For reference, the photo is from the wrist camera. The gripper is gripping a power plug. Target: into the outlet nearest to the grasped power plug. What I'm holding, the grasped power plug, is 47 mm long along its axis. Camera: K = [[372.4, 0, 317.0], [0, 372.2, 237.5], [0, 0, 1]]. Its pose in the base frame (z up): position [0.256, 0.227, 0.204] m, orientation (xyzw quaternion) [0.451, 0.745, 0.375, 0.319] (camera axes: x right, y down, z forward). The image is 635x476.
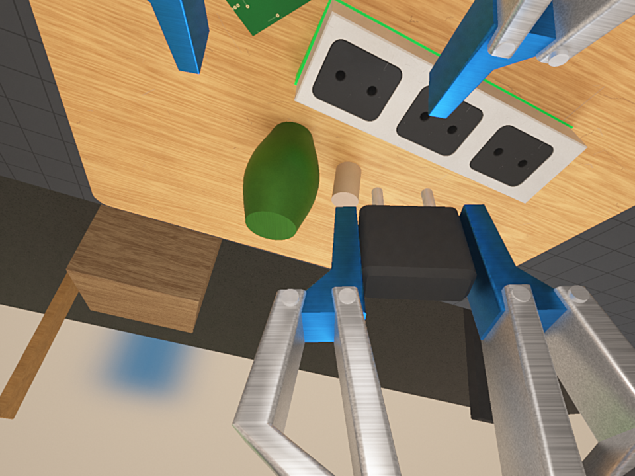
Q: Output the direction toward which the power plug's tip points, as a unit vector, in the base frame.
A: [0.24, 0.03, -0.97]

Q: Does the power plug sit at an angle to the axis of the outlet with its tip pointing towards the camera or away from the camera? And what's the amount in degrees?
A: Towards, 0.2°

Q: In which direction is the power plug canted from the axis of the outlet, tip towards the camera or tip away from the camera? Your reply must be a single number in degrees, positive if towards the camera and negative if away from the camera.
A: 0.2

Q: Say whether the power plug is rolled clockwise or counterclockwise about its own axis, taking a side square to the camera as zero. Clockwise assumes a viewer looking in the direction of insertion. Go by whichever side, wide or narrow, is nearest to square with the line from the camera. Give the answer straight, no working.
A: Clockwise

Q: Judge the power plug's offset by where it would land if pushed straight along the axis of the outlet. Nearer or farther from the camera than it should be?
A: farther

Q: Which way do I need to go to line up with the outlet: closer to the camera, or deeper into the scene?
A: Closer to the camera.

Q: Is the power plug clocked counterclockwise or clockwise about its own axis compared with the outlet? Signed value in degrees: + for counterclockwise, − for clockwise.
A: 25.8

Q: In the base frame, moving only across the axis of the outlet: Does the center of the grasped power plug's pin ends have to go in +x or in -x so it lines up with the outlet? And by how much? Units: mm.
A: -x, 1.5 mm

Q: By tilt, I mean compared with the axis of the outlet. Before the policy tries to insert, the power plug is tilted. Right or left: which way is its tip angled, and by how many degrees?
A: Right, 2.1 degrees

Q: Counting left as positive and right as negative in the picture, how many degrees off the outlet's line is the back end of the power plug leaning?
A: 2.1°

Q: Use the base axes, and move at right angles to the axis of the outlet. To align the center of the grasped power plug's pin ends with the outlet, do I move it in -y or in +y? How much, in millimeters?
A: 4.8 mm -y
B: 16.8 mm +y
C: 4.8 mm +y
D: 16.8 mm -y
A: D
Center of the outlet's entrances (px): (356, 83)
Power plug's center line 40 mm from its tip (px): (413, 270)
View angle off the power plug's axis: 38.9°
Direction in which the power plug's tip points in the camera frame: [0.07, -0.71, 0.70]
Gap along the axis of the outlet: 81.6 mm
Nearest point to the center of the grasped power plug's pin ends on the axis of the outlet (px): (365, 172)
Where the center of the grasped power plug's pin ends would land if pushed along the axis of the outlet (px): (382, 99)
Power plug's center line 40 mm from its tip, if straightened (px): (418, 270)
